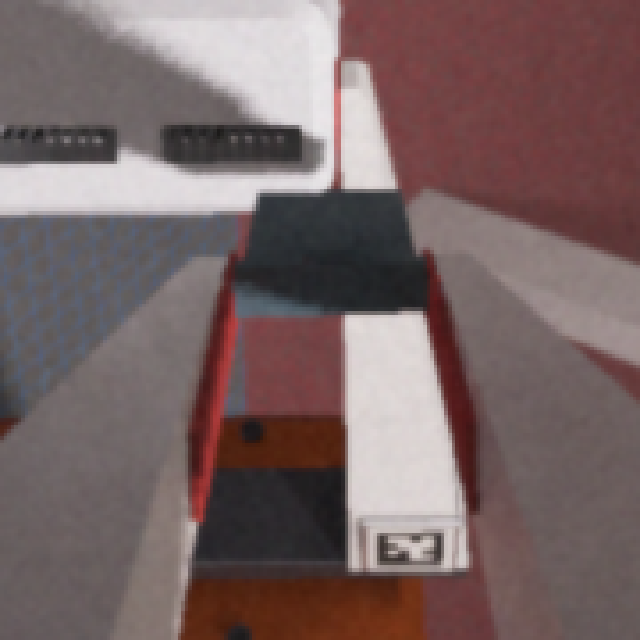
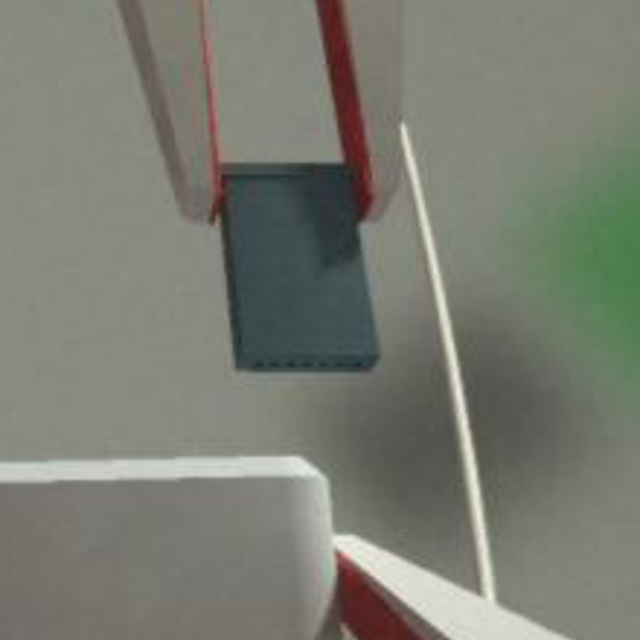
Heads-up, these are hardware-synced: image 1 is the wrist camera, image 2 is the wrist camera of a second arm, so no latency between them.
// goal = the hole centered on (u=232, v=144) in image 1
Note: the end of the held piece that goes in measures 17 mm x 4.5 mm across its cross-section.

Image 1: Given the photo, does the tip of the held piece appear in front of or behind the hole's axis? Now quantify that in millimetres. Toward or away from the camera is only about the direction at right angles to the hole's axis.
1.0 mm behind

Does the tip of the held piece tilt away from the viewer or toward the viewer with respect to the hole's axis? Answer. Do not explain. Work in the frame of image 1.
Away

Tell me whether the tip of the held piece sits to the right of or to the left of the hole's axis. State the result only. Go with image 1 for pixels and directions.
Right
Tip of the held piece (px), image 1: (329, 208)
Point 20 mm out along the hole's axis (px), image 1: (216, 222)
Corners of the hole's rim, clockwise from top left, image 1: (160, 125), (302, 124), (303, 162), (162, 164)
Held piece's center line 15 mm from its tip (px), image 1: (330, 247)
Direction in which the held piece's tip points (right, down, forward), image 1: [-0.02, -0.10, 0.99]
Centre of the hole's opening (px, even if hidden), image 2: (209, 467)
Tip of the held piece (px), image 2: (307, 364)
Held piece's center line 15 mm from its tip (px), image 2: (292, 260)
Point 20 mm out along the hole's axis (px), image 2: (198, 310)
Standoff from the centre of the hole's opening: 11.9 mm
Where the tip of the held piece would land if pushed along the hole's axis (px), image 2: (316, 462)
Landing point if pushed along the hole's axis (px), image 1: (331, 163)
